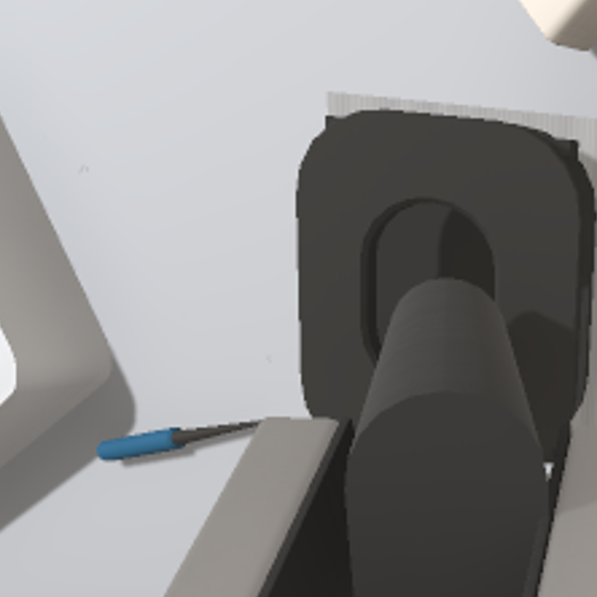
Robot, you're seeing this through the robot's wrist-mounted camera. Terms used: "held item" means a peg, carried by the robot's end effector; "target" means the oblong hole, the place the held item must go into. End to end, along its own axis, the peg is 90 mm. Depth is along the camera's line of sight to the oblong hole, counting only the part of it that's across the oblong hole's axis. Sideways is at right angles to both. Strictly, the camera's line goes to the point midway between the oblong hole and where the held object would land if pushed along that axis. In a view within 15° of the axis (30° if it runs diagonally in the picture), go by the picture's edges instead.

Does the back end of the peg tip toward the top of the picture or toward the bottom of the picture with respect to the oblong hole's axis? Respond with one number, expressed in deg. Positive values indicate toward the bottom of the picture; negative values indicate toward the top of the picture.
8

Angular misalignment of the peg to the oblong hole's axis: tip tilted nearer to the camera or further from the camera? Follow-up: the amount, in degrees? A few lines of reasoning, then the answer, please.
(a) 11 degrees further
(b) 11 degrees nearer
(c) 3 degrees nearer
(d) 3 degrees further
Tip at (450, 365)
50 mm back along its center line: (450, 438)
If it were straight, that would be at (361, 432)
The difference has a component of 65.9 px nearer to the camera
At about 6.95 px/mm, that's 65.9 / 6.95 = 9.5 mm
Its back end leans asin(9.5 / 50) = 11° that way, so its tip points further from the camera
So: a

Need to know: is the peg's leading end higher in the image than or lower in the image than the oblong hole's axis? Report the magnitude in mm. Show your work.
Tip at (450, 365), oblong hole at (429, 299)
Gap along the axis ≈ 7.0 mm
Pushed straight in, it lands at (459, 358)
Its miss has a component of 65.9 px toward the bottom of the picture
Scale that way ≈ 5.54 px/mm
Offset = 65.9 / 5.54 = 11.9 mm
So: 11.9 mm lower

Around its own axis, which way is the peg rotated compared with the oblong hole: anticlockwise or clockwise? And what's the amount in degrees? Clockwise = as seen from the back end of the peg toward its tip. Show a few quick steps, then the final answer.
Across its tip, its midline runs from (392, 366) to (507, 364)
Matched to the oblong hole, that would run from (392, 363) to (507, 367)
So it's rolled about 4° anticlockwise
So: 4 degrees anticlockwise
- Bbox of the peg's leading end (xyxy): [390, 279, 508, 448]
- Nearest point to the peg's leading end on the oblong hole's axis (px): (419, 304)
